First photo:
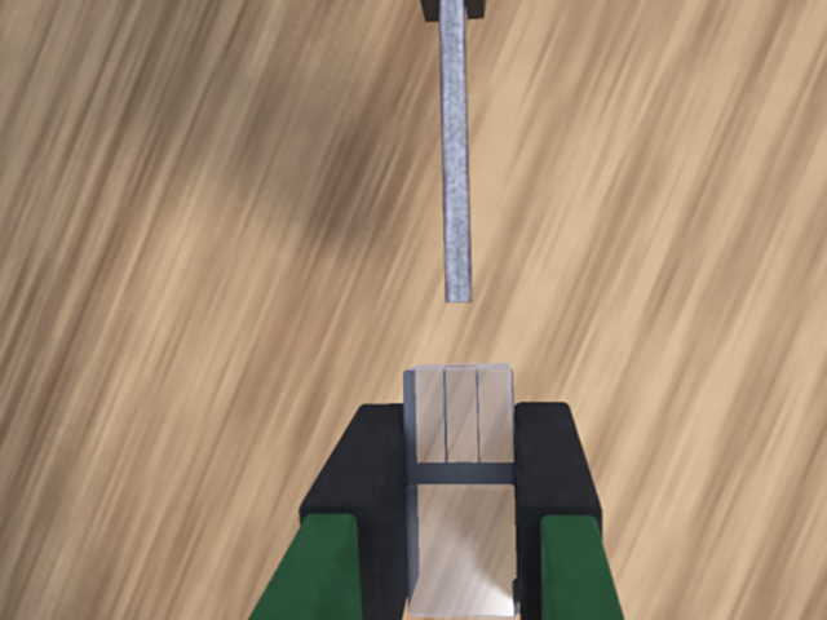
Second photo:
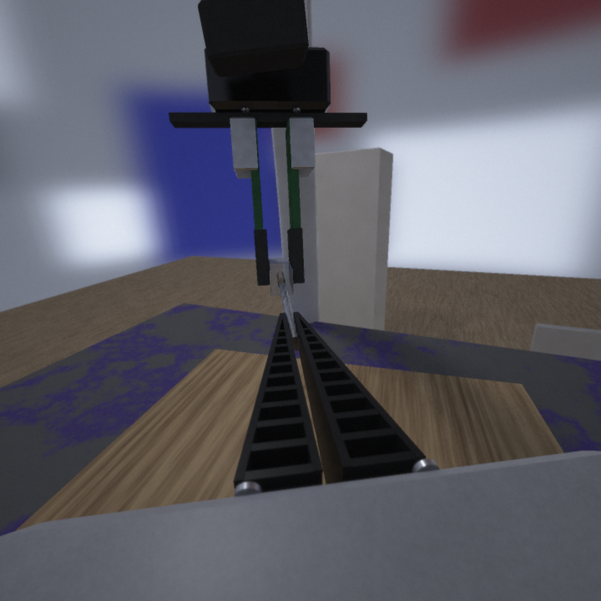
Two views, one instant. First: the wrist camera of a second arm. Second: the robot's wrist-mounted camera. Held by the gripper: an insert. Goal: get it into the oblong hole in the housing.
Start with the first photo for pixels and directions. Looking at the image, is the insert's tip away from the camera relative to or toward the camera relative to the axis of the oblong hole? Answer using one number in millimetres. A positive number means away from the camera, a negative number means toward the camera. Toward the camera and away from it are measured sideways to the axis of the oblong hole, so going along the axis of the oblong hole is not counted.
0
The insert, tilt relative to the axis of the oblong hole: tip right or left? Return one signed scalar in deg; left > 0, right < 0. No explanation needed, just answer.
0
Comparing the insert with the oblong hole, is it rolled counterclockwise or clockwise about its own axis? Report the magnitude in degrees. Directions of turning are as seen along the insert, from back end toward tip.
0°
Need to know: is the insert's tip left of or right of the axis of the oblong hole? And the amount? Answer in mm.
0 mm
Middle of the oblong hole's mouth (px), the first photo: (460, 366)
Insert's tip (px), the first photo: (459, 302)
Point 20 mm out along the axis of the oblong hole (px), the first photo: (457, 240)
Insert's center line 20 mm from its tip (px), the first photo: (456, 176)
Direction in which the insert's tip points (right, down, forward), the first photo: [0.02, 1.00, -0.03]
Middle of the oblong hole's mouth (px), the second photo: (281, 283)
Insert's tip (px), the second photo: (282, 287)
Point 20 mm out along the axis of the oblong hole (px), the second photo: (283, 292)
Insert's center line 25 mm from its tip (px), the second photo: (285, 301)
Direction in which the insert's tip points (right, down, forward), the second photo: [-0.13, -0.36, 0.92]
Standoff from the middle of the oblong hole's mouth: 10 mm
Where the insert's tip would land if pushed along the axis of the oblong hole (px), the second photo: (281, 283)
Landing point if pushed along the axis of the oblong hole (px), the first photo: (460, 366)
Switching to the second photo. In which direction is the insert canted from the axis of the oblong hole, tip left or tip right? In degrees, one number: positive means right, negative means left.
0
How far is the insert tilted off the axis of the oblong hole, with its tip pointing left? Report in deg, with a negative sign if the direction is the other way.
0
